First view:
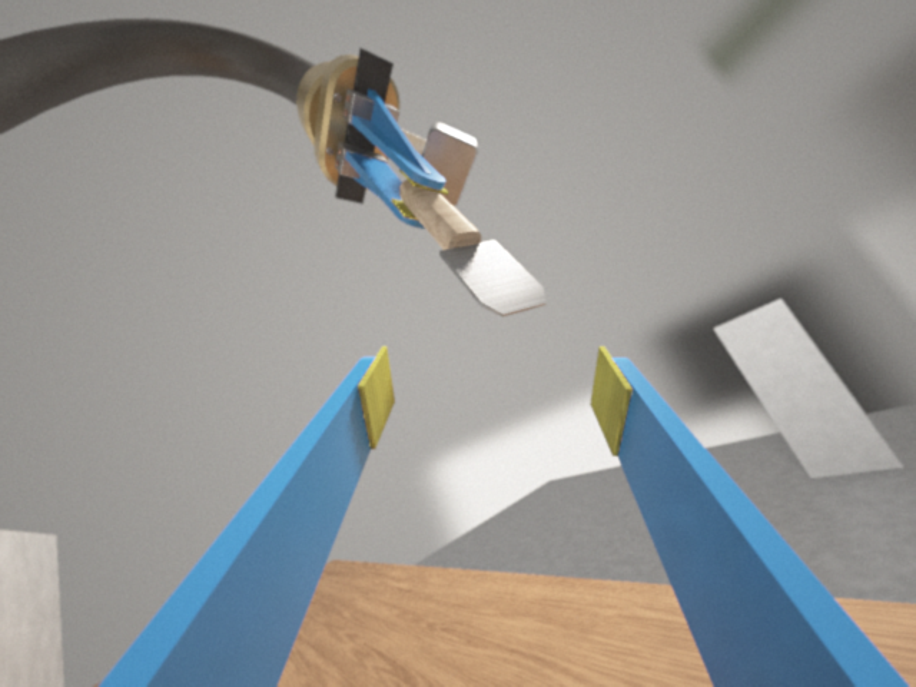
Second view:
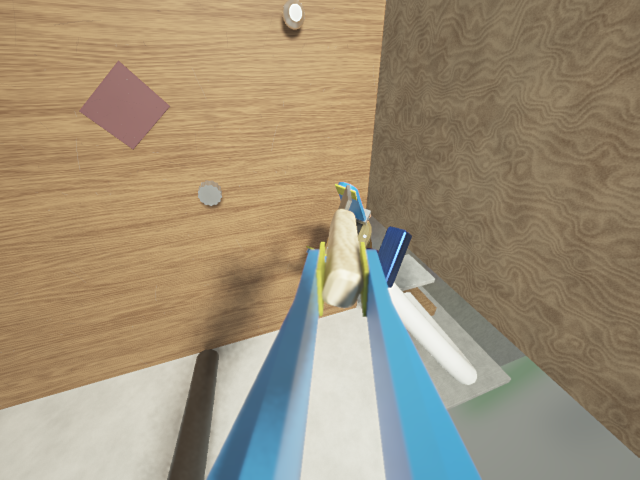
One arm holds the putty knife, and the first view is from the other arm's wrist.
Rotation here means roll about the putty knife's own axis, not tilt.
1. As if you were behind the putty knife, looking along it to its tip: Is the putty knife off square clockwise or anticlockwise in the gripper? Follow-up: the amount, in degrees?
Clockwise, 19°
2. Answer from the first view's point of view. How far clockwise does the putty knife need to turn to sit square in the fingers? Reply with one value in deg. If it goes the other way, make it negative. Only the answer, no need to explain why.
19
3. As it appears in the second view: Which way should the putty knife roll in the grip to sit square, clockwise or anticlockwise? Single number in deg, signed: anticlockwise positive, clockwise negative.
19
